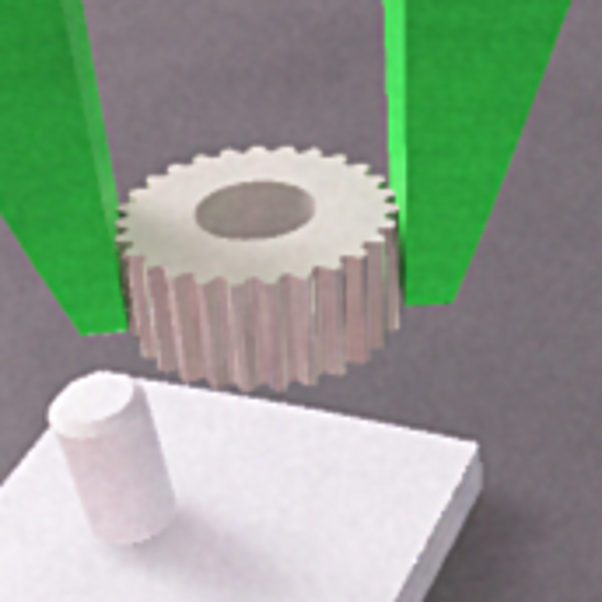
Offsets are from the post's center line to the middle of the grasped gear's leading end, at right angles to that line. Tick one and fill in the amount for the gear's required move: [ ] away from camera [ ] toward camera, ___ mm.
Away from camera, 5 mm
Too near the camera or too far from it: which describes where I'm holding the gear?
Too near the camera.
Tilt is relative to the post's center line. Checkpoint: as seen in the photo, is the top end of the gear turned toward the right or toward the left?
right
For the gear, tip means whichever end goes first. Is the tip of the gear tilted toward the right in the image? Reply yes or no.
no
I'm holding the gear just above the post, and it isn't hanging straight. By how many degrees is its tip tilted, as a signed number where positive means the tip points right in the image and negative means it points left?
-4°
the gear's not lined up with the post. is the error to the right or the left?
to the right
